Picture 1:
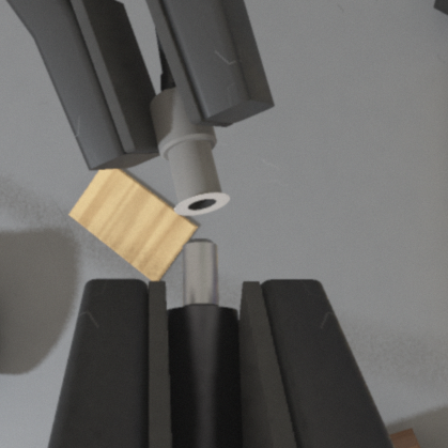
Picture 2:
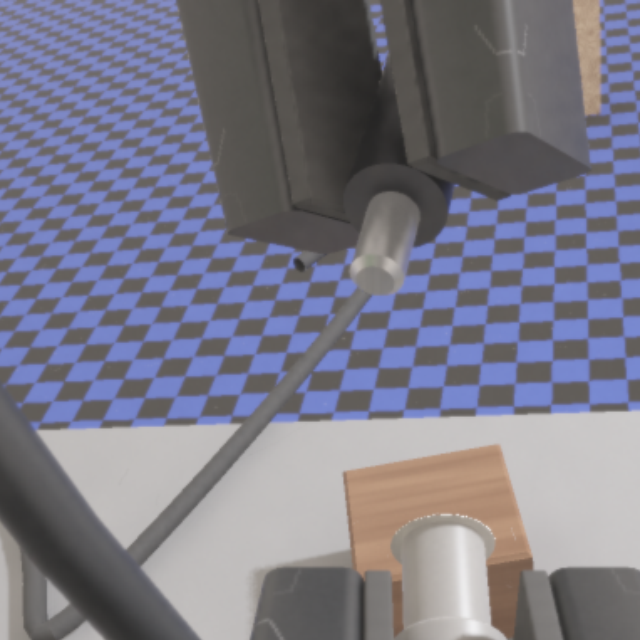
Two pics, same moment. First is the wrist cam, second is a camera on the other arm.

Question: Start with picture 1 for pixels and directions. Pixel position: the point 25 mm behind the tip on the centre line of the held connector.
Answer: (203, 406)
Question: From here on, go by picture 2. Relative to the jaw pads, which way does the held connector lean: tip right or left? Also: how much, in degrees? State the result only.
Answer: 0 degrees
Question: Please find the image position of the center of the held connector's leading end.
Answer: (375, 281)
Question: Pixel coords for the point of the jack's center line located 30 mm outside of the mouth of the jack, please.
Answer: (431, 348)
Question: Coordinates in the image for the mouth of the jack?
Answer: (442, 545)
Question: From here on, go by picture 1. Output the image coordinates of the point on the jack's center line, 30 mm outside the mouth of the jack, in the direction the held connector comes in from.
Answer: (237, 353)
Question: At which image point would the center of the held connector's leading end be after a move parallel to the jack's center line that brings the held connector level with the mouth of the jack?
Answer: (180, 156)
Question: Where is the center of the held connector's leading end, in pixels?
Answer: (199, 241)
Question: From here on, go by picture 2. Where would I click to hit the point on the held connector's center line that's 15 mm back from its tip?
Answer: (401, 183)
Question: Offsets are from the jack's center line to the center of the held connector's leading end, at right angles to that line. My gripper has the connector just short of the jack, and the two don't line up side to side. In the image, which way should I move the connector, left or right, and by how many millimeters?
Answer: Right, 5.9 mm
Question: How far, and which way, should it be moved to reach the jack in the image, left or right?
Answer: 5.9 mm right
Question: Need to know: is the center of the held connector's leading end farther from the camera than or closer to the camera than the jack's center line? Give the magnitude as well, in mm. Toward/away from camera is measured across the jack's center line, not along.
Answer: Closer, 24.4 mm
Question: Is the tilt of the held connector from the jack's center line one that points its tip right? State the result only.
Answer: No
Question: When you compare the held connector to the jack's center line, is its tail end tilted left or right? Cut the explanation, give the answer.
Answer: Right
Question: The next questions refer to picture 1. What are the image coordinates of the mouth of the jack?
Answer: (202, 204)
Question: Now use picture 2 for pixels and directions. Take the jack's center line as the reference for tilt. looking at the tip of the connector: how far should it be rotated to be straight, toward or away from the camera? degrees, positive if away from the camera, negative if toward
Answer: -2°
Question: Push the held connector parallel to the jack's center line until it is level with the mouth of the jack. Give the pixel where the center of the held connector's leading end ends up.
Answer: (376, 391)
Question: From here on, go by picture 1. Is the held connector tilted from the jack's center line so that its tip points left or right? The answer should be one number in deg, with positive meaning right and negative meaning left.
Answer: 12
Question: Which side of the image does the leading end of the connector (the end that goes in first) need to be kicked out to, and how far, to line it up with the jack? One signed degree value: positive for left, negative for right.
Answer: 12°
